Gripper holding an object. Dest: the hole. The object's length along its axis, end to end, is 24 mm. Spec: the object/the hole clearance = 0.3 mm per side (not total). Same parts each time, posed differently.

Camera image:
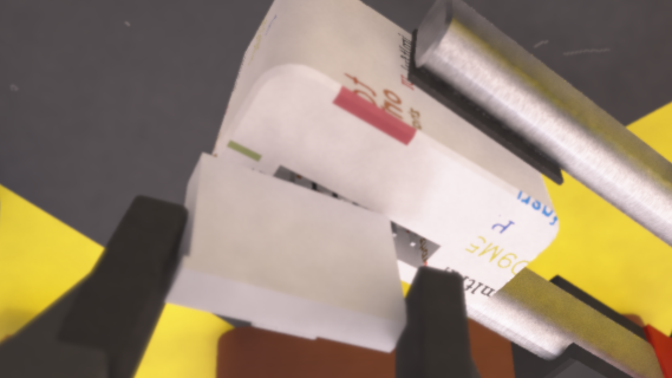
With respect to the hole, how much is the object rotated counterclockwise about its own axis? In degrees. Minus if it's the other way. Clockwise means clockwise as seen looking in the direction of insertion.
4
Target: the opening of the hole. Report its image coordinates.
(355, 221)

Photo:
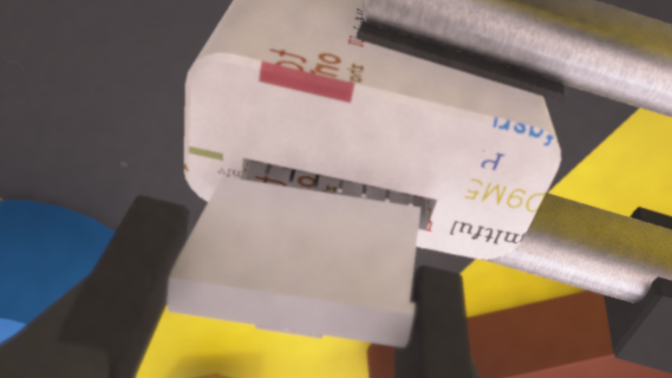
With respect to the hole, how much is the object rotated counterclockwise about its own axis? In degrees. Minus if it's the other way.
7
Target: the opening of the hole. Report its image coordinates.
(338, 195)

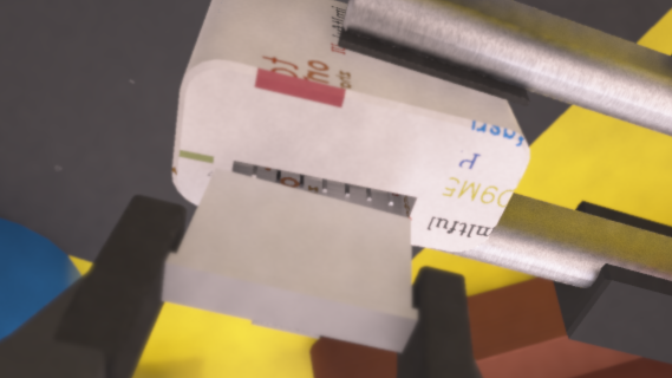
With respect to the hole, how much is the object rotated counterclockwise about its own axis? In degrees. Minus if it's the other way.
0
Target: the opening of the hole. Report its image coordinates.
(324, 195)

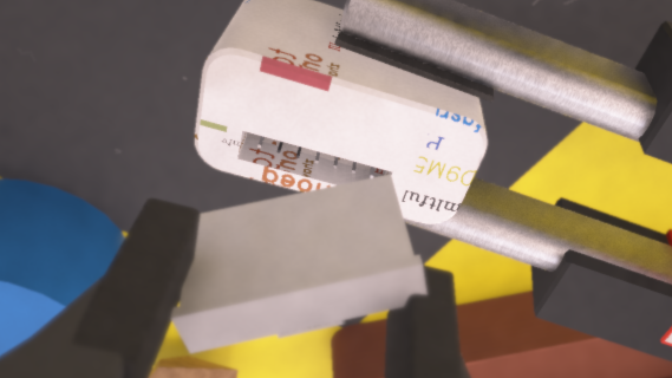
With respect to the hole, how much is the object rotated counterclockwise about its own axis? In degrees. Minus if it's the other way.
26
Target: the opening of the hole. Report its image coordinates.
(315, 165)

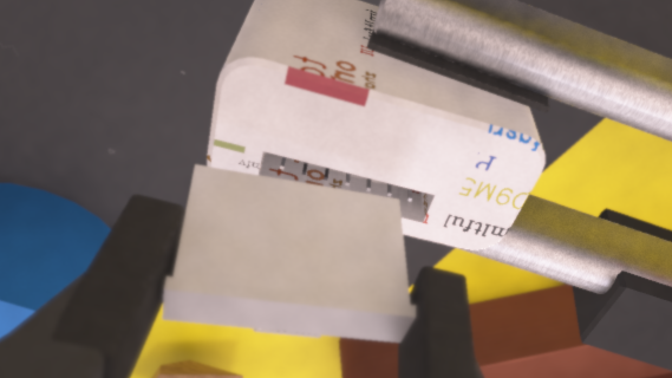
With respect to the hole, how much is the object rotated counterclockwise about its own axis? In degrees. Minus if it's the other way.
0
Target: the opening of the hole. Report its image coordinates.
(346, 188)

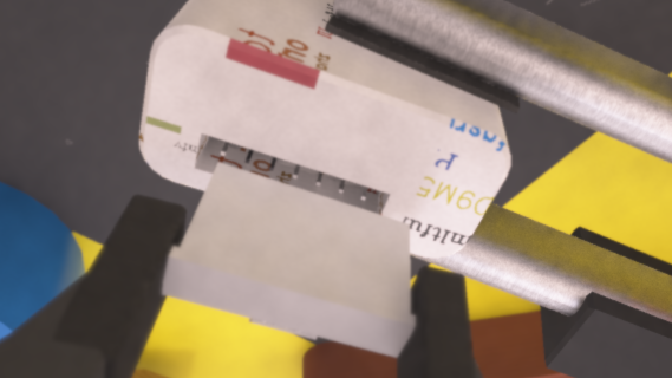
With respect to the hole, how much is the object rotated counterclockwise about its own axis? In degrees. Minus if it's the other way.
-1
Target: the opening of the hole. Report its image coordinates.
(293, 181)

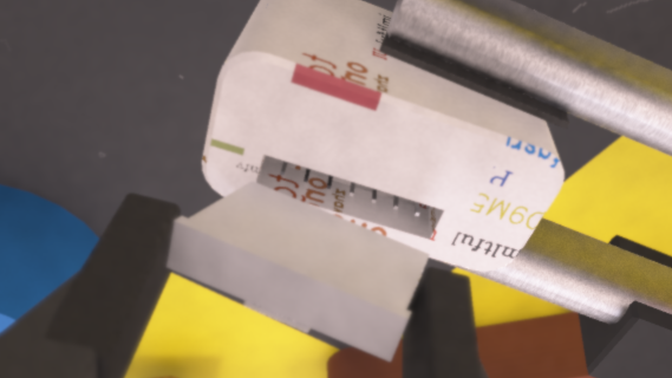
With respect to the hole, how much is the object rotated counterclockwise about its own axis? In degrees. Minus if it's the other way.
3
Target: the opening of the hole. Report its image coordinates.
(350, 199)

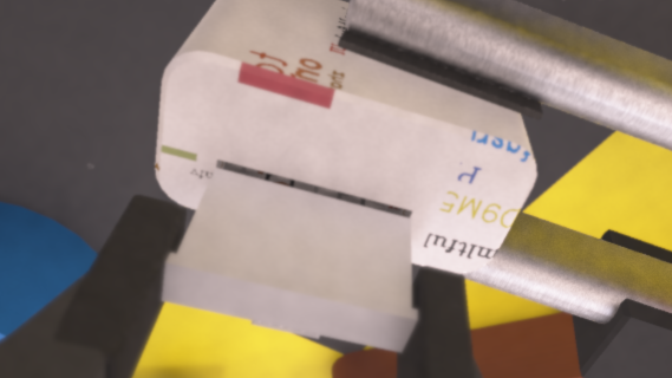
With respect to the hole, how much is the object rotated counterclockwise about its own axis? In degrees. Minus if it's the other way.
0
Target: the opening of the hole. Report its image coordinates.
(313, 202)
